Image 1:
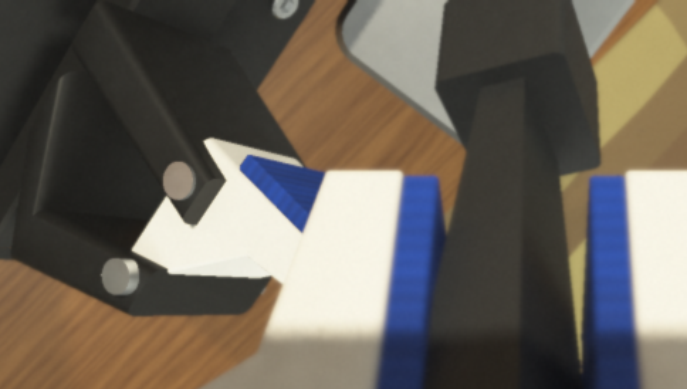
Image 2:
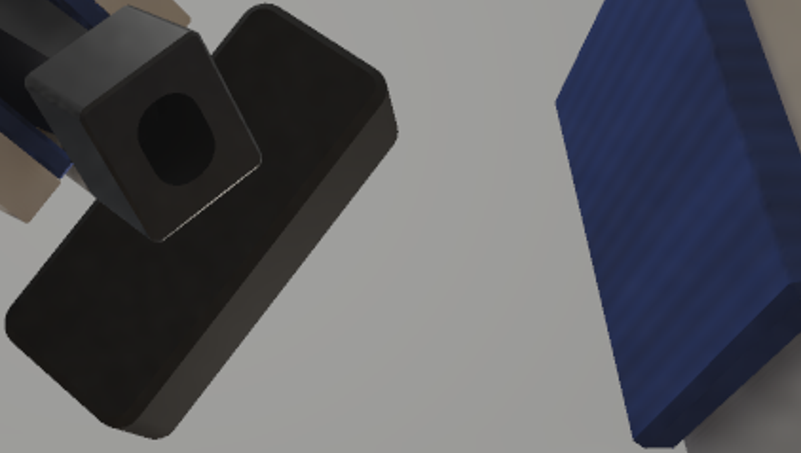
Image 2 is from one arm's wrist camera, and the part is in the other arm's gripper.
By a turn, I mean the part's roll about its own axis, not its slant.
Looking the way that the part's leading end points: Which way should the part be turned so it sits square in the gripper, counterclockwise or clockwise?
Clockwise
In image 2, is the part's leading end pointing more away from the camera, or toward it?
Toward
